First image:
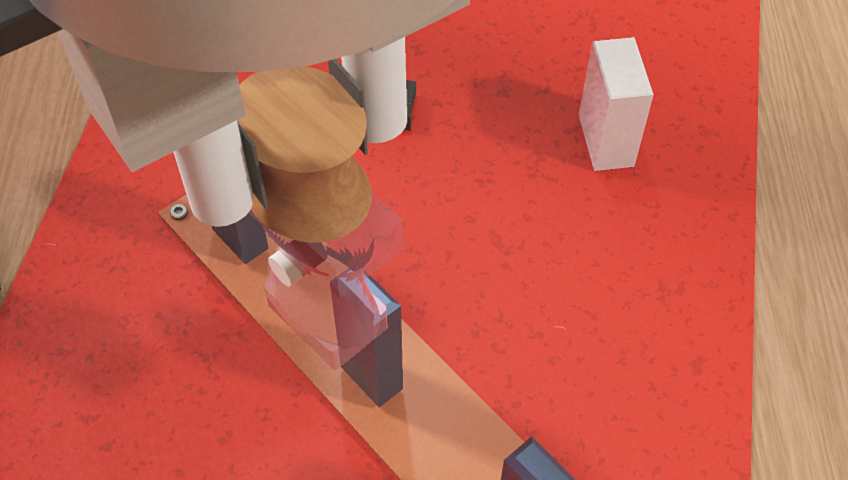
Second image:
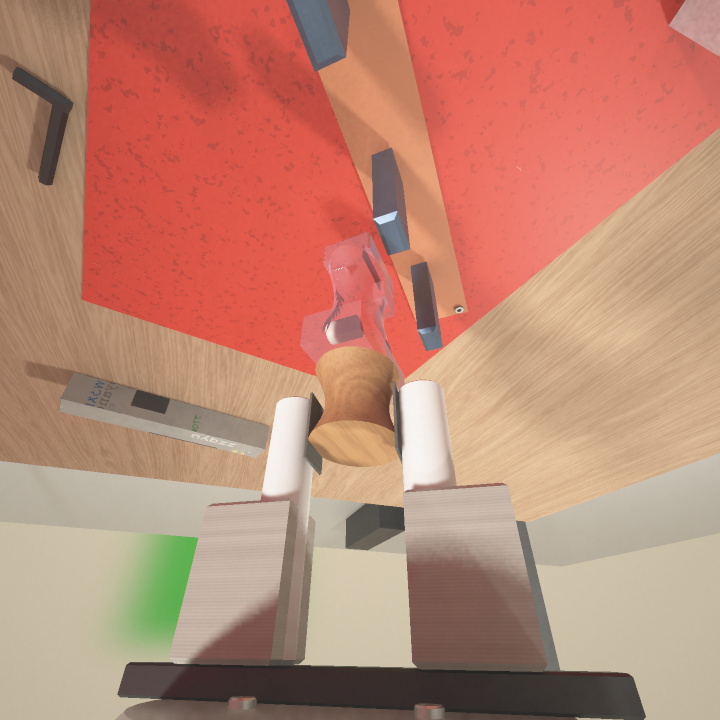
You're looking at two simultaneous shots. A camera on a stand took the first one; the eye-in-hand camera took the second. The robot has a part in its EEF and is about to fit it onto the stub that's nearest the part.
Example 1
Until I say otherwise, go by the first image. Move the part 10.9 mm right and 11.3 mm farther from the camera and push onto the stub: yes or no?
No. Roll the part 2 degrees clockwise, as seen from its back end. Then make that move, and slide it straight on.
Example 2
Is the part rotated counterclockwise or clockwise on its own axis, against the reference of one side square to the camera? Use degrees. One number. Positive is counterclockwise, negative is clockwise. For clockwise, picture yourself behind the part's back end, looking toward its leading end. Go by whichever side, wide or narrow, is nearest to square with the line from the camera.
33
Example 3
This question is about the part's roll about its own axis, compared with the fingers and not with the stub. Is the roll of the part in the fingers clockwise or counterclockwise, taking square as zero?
Counterclockwise
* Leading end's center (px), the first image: [327, 315]
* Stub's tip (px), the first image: [364, 289]
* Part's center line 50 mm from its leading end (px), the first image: [310, 204]
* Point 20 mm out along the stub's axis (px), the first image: [361, 250]
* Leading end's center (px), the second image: [360, 266]
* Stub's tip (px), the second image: [392, 237]
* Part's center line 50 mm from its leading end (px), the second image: [358, 362]
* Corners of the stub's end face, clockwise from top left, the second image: [379, 224], [394, 219], [404, 249], [391, 254]
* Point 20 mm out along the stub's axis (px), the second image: [394, 270]
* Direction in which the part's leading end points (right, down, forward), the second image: [0.01, -0.79, 0.61]
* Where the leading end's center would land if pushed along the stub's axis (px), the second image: [360, 254]
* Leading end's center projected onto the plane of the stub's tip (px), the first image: [329, 329]
